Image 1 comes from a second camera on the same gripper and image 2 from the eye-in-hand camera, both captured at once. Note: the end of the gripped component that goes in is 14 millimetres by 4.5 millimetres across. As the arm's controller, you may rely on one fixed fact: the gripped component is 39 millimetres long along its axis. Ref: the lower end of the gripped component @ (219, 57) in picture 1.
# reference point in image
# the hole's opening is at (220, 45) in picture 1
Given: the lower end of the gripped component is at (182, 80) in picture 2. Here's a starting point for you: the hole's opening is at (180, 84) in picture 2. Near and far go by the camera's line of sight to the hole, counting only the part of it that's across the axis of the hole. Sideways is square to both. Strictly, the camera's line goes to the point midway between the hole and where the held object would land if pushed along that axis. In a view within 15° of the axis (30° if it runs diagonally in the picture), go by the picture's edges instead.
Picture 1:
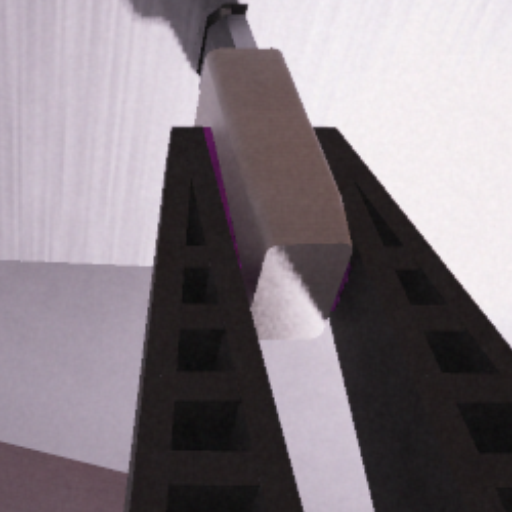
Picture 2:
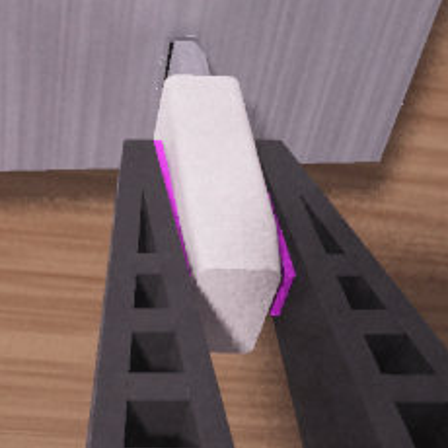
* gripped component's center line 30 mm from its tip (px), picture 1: (273, 226)
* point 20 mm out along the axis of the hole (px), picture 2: (215, 177)
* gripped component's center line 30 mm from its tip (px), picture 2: (214, 246)
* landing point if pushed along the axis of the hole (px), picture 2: (181, 76)
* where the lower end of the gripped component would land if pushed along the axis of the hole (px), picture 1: (219, 52)
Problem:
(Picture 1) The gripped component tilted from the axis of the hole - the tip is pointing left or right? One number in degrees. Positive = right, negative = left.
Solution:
-6
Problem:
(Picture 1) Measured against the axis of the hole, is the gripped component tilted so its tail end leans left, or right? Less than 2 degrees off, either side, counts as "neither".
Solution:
right
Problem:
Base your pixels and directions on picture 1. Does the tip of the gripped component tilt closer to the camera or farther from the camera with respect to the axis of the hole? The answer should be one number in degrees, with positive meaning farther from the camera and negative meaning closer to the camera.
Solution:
3
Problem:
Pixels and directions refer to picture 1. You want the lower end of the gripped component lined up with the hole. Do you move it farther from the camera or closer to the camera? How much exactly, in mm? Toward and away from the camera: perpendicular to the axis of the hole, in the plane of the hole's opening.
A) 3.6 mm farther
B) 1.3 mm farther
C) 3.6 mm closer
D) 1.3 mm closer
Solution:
D
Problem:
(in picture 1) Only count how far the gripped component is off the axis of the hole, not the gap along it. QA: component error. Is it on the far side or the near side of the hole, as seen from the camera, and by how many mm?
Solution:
Far side, 1.3 mm
